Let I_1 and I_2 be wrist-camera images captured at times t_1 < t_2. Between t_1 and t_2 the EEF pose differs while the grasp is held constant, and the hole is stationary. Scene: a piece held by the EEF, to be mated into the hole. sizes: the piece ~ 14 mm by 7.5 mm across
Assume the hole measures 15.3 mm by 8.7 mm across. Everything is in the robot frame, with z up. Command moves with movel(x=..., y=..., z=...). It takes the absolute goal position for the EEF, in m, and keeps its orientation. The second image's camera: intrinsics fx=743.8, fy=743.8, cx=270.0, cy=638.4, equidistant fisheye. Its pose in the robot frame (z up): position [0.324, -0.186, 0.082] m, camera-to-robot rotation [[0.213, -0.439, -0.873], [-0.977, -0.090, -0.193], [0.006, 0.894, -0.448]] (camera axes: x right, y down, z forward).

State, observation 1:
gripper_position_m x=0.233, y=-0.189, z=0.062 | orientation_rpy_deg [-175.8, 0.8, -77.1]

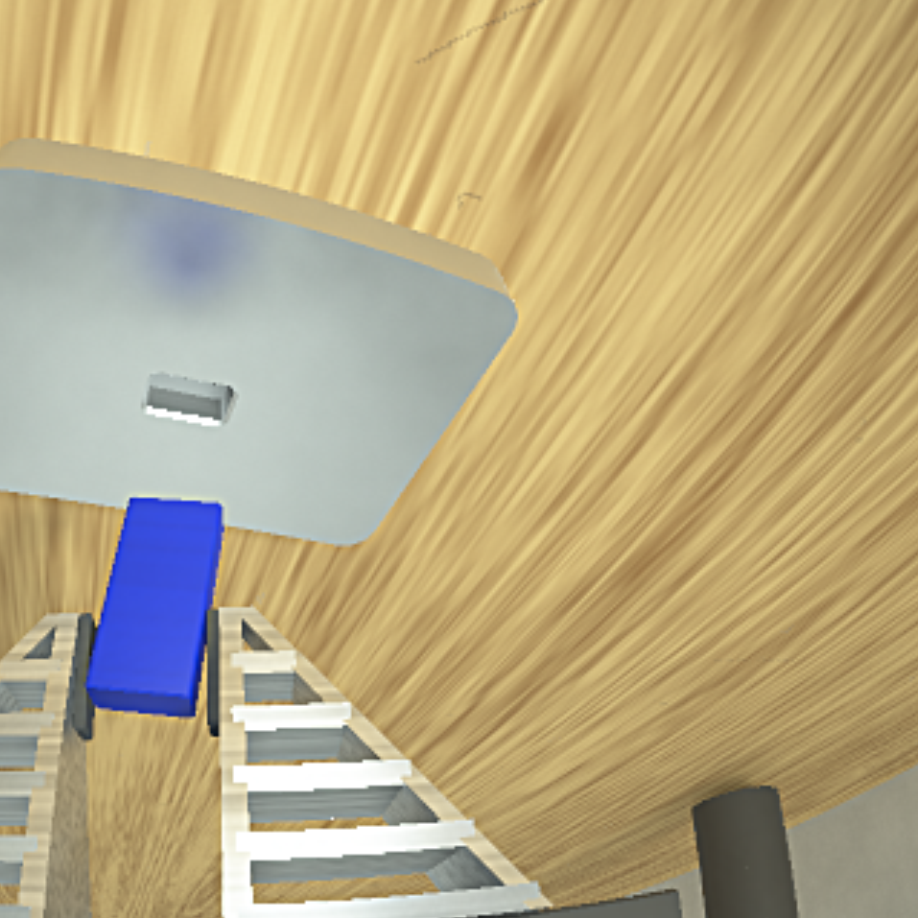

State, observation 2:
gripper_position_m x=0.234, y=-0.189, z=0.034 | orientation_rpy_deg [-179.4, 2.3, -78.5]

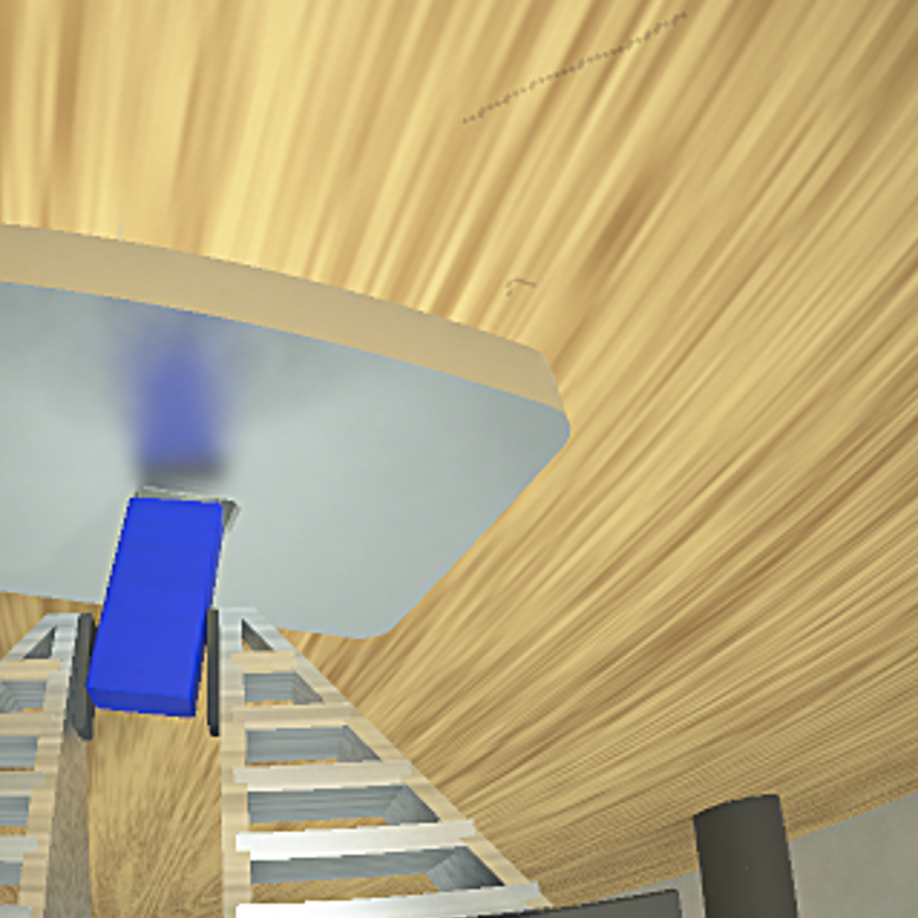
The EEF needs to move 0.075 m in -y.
movel(x=0.234, y=-0.264, z=0.034)

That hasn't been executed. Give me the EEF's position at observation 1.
x=0.233, y=-0.189, z=0.062

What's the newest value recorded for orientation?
[-179.4, 2.3, -78.5]

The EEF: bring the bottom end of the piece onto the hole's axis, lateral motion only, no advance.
movel(x=0.229, y=-0.190, z=0.034)
